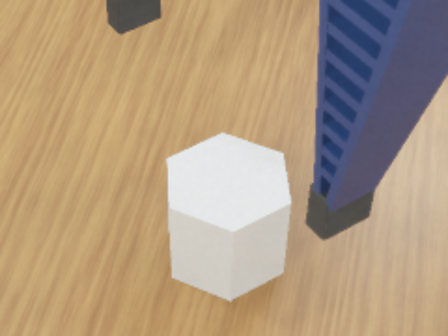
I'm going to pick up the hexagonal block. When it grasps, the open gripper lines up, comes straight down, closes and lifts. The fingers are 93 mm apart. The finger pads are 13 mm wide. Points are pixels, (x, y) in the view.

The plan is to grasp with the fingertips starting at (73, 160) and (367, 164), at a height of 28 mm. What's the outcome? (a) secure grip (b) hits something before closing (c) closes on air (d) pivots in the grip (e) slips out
a
